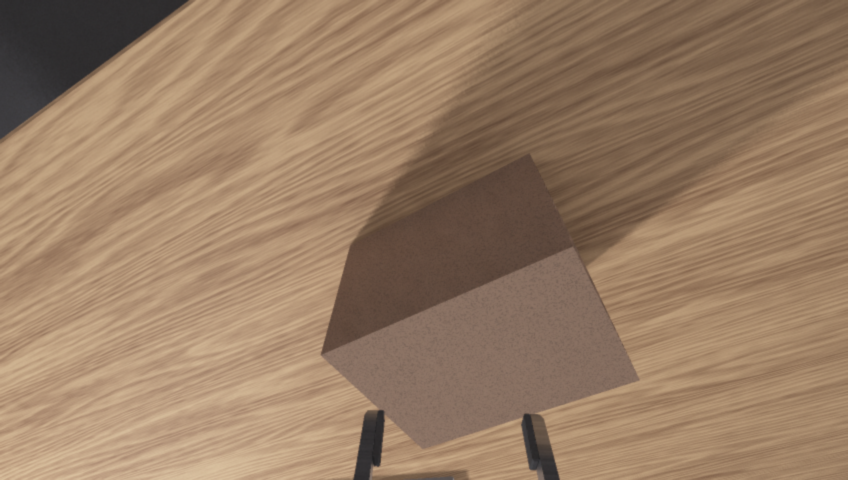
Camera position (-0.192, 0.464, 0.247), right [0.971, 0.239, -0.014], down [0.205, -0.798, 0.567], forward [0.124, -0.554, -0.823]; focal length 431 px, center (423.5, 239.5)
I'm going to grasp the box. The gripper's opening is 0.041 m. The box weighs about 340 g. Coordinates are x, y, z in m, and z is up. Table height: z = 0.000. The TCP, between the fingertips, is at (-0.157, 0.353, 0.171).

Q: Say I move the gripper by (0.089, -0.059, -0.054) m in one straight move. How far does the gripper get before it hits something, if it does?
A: All the way

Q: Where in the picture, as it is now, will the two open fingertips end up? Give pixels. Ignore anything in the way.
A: (544, 413) and (626, 415)

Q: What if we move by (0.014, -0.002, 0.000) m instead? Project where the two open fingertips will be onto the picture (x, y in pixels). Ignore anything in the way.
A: (429, 424) and (563, 428)
